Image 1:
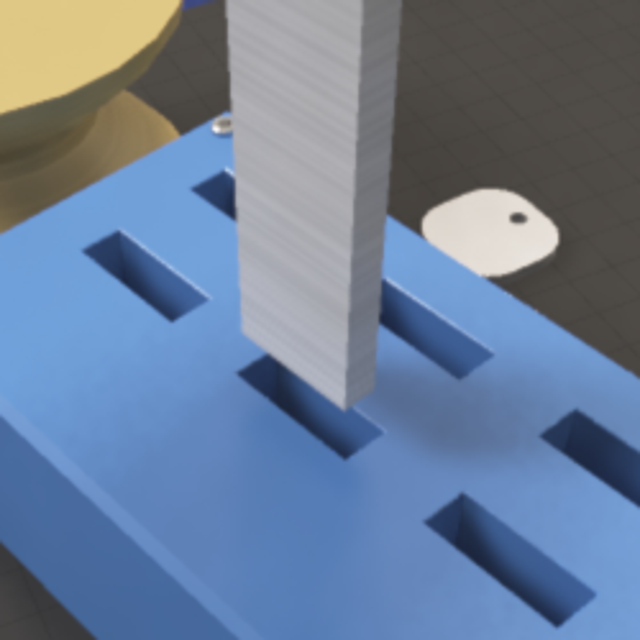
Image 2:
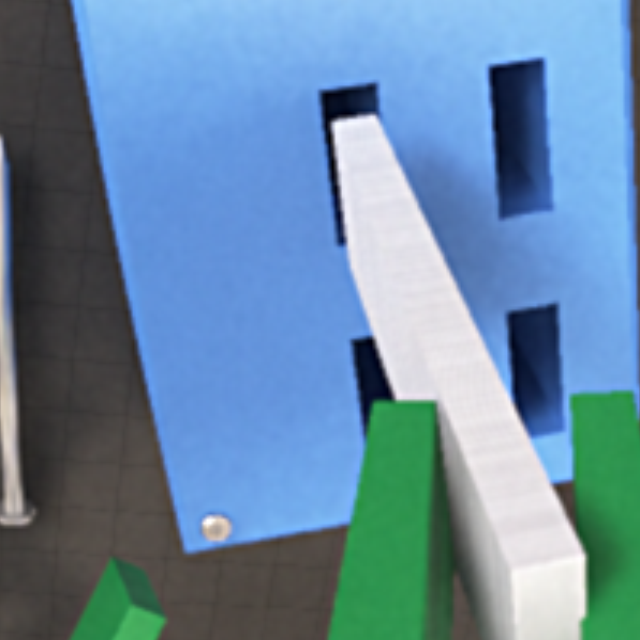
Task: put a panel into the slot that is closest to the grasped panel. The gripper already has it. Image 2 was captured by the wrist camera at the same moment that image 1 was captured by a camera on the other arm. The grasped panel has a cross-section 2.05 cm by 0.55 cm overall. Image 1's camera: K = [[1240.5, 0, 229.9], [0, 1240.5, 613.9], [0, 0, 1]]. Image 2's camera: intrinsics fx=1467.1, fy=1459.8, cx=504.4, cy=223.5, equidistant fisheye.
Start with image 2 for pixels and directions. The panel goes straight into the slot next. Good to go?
Yes. It's lined up and straight, so guide it straight in.
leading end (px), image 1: [306, 362]
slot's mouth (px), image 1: [309, 401]
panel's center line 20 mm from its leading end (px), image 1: [307, 242]
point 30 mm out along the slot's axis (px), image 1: [312, 226]
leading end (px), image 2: [362, 191]
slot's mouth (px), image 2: [357, 166]
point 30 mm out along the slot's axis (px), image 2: [398, 266]
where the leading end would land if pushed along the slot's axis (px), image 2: [352, 167]
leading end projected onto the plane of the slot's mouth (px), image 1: [305, 404]
